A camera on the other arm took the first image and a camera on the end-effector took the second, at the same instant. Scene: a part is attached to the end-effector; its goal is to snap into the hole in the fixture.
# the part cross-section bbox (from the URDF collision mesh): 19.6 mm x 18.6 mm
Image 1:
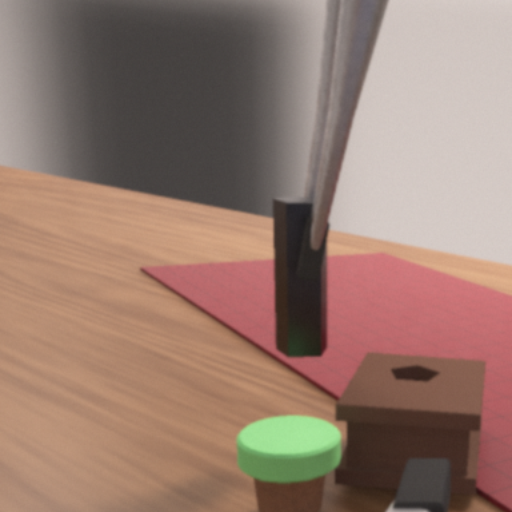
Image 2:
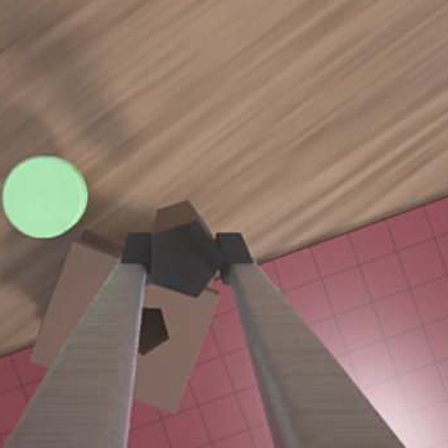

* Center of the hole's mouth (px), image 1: x=414, y=373
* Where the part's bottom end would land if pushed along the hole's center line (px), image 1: x=302, y=366
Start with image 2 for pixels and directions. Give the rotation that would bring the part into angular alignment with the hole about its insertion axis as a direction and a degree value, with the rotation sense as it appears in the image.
clockwise 20 deg
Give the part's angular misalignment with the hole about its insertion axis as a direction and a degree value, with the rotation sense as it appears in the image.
anticlockwise 20 deg
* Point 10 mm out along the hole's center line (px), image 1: x=415, y=348
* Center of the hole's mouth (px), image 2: x=144, y=329
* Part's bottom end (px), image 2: x=179, y=225
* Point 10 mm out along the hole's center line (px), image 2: x=142, y=339
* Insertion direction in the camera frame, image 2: [0.00, -0.03, 1.00]
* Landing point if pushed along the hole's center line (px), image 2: x=179, y=223
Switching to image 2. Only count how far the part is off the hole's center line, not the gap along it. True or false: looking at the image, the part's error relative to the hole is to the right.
True
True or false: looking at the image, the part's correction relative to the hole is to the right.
False
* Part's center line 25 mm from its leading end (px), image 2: x=181, y=237
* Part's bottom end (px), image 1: x=302, y=350
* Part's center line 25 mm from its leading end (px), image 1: x=302, y=286
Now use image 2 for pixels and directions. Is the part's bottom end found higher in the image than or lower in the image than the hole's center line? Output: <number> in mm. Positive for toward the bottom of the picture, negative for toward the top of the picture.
-41.1
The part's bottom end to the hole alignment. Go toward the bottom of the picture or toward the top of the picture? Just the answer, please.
Down
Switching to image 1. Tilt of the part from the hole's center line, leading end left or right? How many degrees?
0°
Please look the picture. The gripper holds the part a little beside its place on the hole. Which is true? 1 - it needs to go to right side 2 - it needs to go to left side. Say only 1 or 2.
1
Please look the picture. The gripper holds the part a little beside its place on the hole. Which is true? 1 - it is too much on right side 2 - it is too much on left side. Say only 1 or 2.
2
